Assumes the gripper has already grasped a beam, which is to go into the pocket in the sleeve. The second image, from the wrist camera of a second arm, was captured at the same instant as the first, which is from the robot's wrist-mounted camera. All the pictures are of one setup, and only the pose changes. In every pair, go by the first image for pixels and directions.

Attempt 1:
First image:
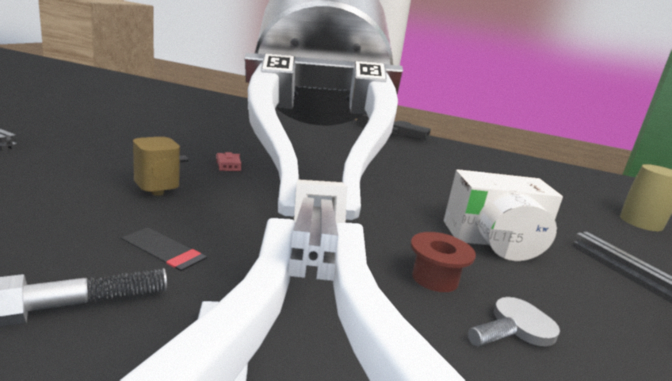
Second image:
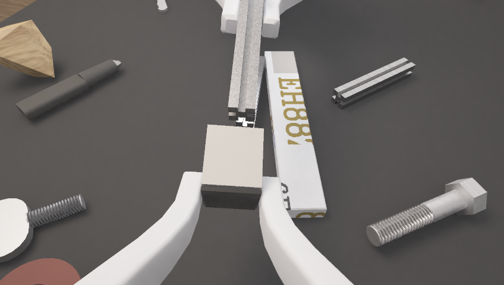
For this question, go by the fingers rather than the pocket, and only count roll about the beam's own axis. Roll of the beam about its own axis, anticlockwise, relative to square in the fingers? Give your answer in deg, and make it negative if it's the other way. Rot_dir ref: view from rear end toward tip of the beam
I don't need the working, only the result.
-3
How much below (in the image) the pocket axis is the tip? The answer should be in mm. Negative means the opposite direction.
-0.4
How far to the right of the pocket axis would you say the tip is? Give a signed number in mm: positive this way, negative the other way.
-1.9
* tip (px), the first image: (316, 212)
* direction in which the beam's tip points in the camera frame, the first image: [-0.03, -0.10, 0.99]

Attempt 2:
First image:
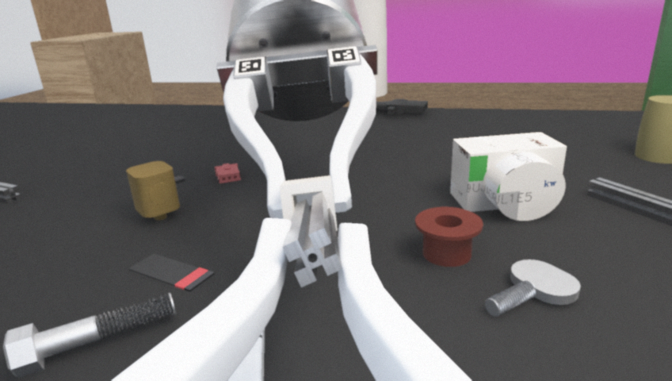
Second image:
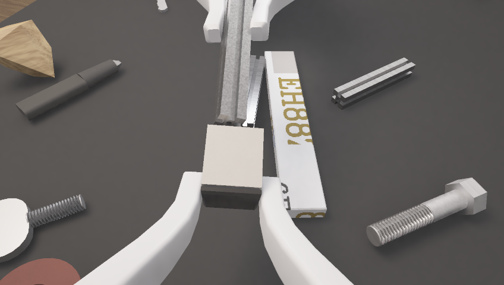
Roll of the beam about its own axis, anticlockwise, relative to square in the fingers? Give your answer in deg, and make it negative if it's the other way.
28
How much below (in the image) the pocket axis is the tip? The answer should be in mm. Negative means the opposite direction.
-0.2
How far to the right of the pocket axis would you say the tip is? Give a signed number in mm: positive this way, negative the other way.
2.6
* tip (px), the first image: (315, 210)
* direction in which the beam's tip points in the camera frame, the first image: [-0.03, -0.12, 0.99]

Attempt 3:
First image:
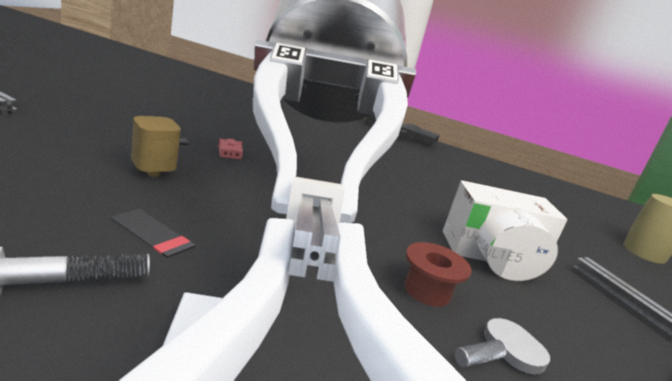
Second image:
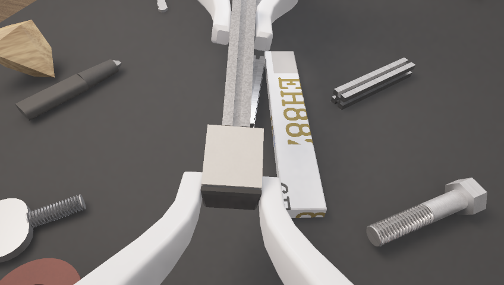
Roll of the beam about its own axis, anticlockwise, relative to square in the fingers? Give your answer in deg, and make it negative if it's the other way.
-6
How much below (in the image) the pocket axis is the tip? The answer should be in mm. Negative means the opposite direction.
-0.1
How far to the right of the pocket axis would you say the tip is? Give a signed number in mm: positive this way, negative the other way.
-0.1
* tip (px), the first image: (314, 212)
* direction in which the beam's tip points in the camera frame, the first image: [-0.05, -0.10, 0.99]

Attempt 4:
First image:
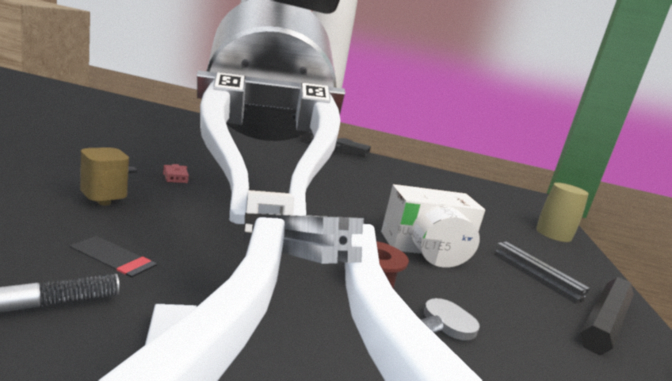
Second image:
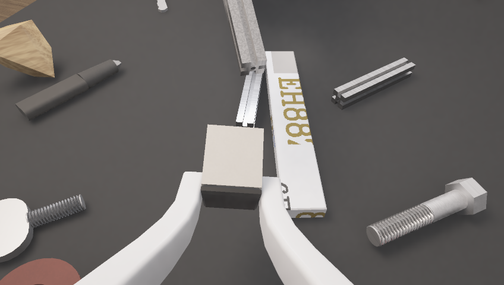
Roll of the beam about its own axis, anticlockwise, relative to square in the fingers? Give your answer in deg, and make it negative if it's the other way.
2
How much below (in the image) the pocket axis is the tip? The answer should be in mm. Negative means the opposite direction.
-0.4
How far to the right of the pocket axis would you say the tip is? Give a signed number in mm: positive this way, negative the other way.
-5.4
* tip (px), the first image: (258, 227)
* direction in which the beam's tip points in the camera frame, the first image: [-0.44, 0.03, 0.90]

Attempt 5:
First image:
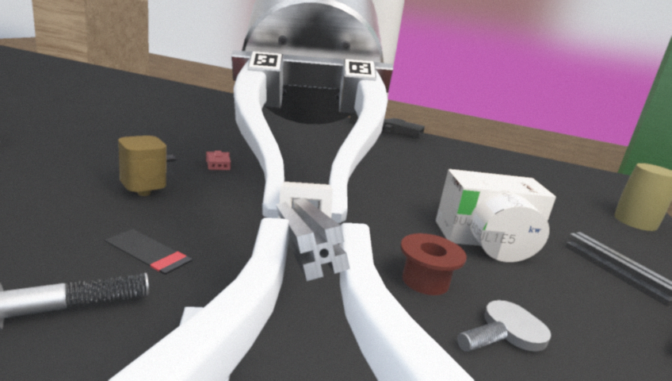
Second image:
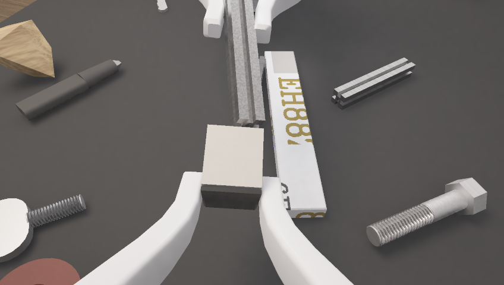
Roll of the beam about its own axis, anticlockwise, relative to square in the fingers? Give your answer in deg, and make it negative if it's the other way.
16
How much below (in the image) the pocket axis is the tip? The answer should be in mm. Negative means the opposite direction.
-0.7
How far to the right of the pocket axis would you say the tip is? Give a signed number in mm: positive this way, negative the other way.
-4.4
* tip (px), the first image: (292, 214)
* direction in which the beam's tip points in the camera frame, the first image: [-0.20, -0.08, 0.98]

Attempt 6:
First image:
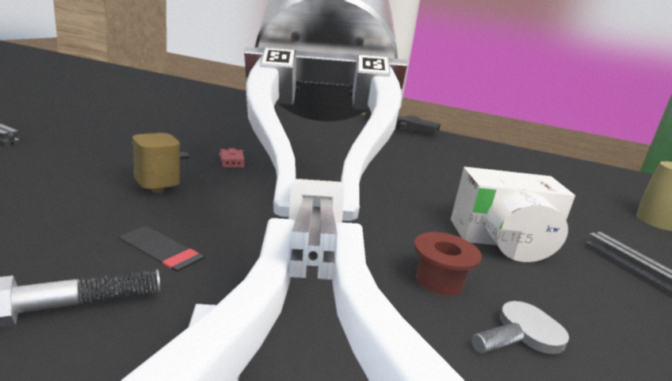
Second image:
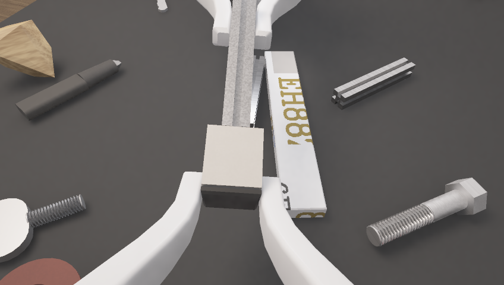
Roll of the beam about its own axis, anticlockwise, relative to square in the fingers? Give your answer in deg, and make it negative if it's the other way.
0
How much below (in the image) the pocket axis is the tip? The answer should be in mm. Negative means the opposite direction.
0.0
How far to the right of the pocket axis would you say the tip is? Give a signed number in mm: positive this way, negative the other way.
0.0
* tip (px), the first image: (316, 212)
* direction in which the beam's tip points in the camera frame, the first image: [-0.03, -0.10, 0.99]
